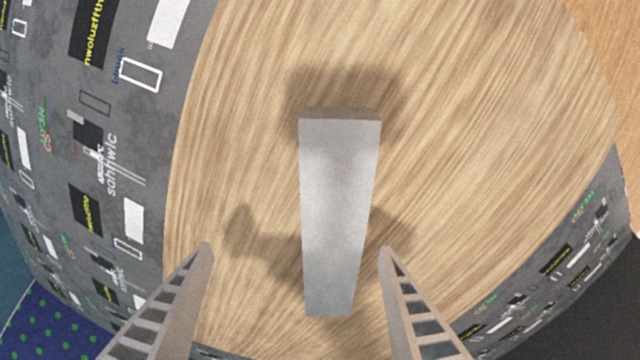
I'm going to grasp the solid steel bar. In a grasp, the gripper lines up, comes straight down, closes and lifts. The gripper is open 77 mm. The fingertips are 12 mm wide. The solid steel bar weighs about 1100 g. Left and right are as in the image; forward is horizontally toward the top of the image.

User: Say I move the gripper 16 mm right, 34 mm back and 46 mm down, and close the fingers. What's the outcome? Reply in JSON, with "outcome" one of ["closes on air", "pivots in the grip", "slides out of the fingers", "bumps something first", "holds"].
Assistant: {"outcome": "holds"}
